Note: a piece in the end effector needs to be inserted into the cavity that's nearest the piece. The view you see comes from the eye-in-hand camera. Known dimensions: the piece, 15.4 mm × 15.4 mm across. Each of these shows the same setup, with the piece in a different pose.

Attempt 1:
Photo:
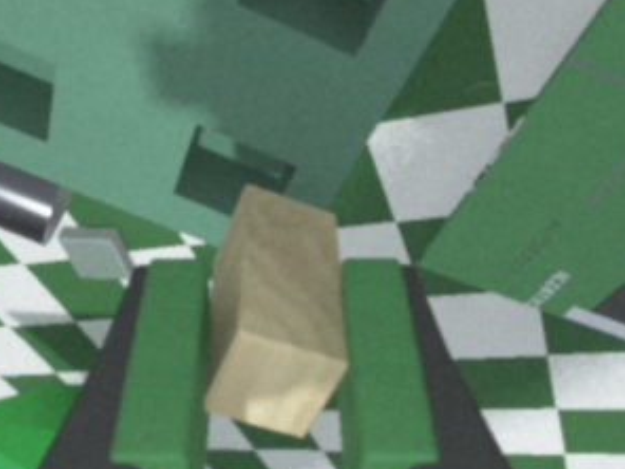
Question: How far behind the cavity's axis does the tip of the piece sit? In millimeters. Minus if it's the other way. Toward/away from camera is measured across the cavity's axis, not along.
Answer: 0.5
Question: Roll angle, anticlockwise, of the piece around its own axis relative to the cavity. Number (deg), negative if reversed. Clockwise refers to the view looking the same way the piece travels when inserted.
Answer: -1.2
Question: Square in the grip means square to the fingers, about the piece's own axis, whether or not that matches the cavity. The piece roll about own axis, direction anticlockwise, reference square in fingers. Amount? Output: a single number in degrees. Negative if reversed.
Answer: -22.0
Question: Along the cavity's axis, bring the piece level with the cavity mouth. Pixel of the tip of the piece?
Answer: (283, 199)

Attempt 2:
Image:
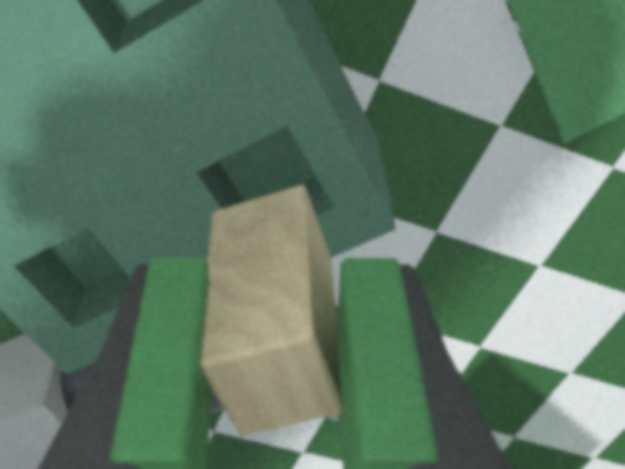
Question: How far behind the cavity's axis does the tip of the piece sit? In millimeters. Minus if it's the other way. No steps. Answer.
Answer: 2.9
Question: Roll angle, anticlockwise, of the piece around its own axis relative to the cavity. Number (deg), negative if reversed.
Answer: -9.8
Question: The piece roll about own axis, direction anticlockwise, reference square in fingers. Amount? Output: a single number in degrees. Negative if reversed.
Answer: 19.1
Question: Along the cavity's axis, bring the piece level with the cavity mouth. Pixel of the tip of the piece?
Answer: (273, 204)

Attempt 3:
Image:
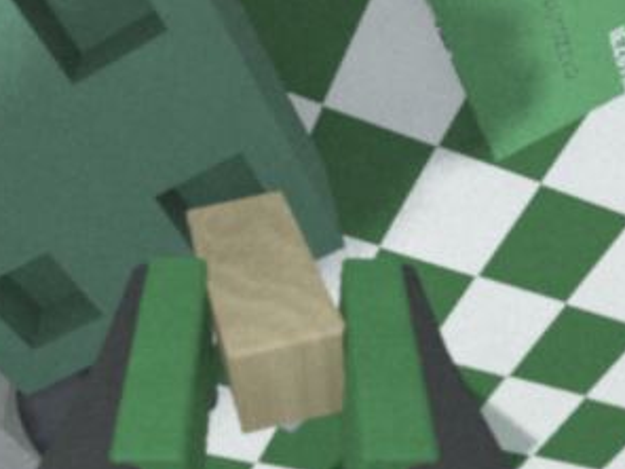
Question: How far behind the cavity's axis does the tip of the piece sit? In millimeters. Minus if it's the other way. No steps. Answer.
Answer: -2.2
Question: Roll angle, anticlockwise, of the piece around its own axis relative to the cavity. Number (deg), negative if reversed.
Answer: -21.1
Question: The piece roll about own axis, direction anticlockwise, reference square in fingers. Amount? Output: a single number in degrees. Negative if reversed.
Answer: 6.1
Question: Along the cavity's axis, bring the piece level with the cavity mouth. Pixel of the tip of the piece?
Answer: (236, 200)

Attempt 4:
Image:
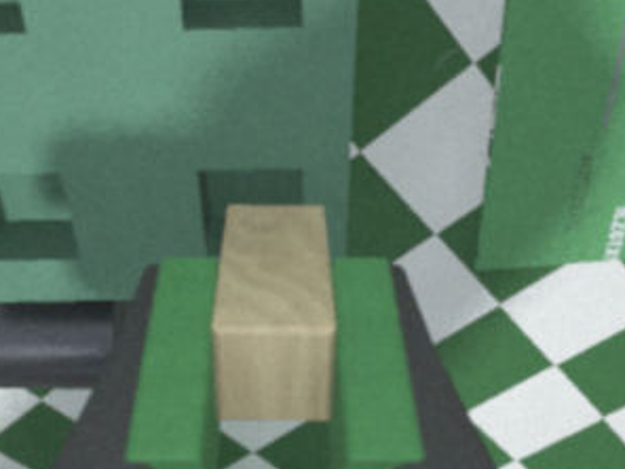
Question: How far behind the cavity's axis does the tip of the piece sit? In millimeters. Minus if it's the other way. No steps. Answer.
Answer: 1.4
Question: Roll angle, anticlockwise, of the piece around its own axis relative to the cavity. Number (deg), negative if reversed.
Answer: -1.3
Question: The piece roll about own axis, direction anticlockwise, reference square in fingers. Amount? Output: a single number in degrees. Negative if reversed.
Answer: 0.0
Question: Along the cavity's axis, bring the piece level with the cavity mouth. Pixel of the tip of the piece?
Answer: (275, 222)

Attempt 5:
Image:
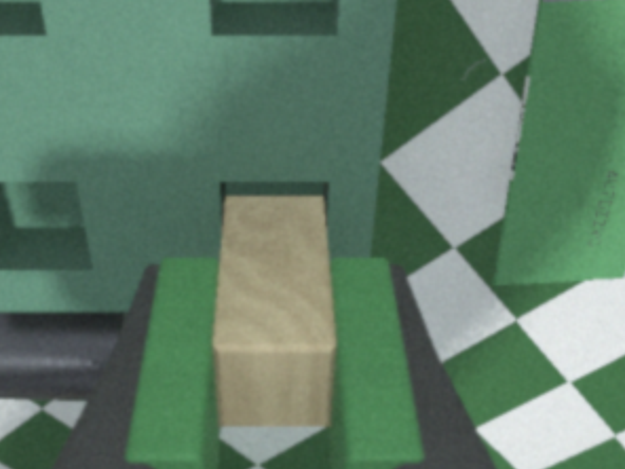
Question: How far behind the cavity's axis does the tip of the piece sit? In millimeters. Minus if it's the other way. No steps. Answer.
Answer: 0.4
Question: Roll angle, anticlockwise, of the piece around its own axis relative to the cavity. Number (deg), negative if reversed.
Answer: 0.0
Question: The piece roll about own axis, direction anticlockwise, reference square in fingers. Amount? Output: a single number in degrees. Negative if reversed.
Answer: 0.0
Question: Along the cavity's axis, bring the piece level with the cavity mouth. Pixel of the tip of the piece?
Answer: (274, 229)

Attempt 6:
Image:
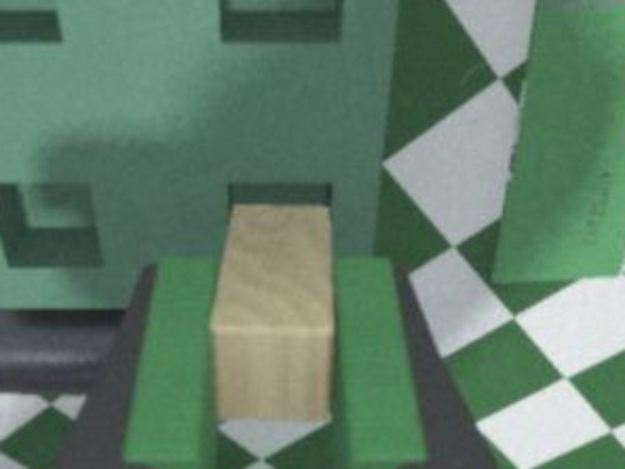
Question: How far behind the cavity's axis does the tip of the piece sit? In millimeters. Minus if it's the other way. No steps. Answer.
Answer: 0.1
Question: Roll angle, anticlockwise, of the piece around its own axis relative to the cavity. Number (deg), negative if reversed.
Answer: 0.0
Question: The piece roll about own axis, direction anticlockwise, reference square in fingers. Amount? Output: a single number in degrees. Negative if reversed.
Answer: -0.1
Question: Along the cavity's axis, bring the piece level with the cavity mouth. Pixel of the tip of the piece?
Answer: (281, 227)

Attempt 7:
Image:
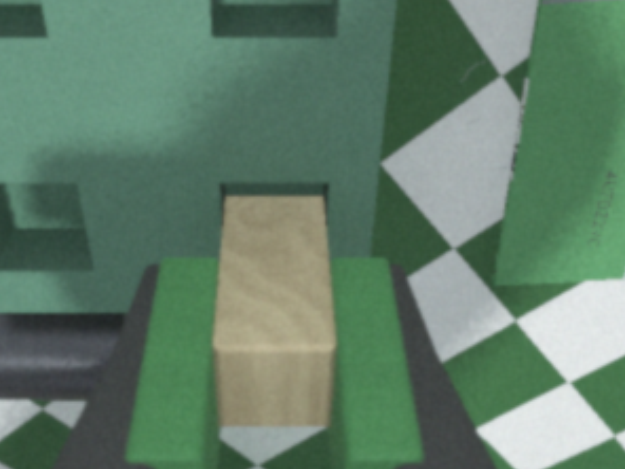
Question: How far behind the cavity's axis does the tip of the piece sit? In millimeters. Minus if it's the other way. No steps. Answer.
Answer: 0.0
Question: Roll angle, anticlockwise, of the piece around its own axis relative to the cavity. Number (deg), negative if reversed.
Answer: 0.0
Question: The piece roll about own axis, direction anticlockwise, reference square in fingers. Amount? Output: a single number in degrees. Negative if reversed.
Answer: 0.0
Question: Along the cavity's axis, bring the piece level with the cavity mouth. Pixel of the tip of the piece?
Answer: (274, 228)

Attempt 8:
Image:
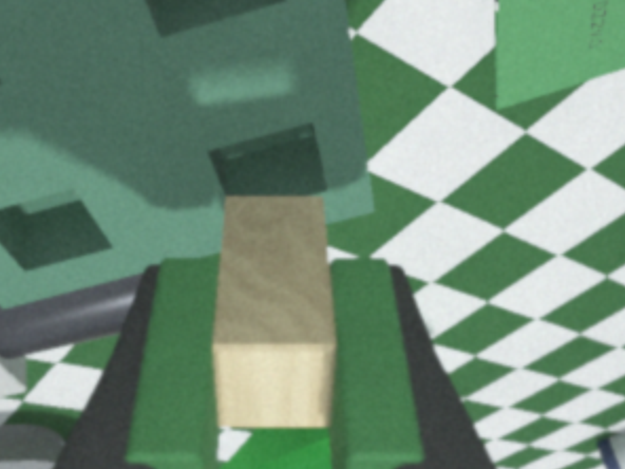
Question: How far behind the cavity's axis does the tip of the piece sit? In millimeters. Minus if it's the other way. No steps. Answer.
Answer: 2.5
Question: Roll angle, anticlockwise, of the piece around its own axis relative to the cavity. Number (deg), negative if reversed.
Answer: -13.1
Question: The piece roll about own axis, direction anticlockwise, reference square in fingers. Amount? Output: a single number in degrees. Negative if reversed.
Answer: 0.0
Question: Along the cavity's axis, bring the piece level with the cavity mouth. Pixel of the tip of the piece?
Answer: (263, 183)
